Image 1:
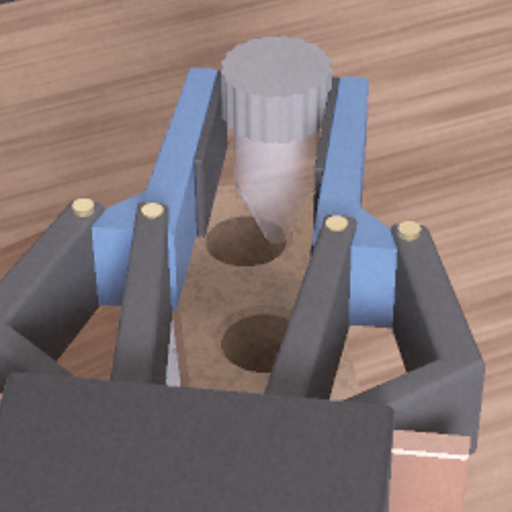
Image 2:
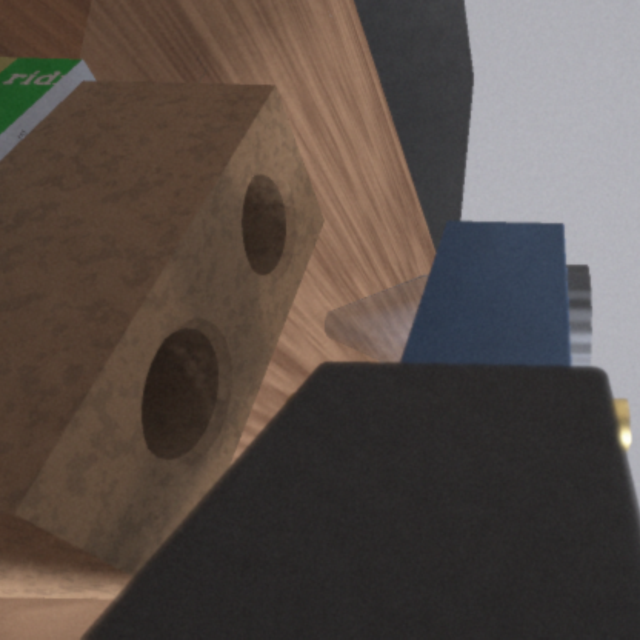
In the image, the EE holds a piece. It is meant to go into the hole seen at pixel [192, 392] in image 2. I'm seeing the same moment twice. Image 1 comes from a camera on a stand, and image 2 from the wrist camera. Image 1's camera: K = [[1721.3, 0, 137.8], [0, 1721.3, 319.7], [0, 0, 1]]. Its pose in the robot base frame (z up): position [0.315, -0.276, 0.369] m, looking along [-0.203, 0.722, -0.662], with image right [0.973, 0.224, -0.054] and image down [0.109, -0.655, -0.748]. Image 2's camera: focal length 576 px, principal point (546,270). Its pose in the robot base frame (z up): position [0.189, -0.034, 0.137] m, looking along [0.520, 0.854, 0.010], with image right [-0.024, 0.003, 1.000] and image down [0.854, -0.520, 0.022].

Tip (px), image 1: (276,237)
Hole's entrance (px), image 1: (264,338)
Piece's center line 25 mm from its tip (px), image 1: (276,157)
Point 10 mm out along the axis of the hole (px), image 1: (264,308)
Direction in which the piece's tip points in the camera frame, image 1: [0.05, 0.75, 0.66]
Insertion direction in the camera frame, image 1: [0.05, 0.75, 0.66]
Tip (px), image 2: (329,324)
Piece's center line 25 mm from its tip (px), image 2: (455,327)
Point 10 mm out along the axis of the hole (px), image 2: (252,393)
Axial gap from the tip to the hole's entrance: 0.0168 m
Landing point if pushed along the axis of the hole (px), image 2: (244,322)
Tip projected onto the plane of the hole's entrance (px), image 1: (276,288)
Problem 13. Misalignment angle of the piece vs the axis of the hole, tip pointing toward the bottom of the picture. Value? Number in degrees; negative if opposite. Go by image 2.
0
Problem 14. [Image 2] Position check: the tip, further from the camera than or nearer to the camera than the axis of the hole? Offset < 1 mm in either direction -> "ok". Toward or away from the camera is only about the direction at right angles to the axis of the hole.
Further
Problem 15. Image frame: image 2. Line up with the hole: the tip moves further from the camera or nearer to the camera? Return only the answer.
Nearer
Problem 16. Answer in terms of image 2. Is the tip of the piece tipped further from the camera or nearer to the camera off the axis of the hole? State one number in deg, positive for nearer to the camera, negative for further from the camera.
0
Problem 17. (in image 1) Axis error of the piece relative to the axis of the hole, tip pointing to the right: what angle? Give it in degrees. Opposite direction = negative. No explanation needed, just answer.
0
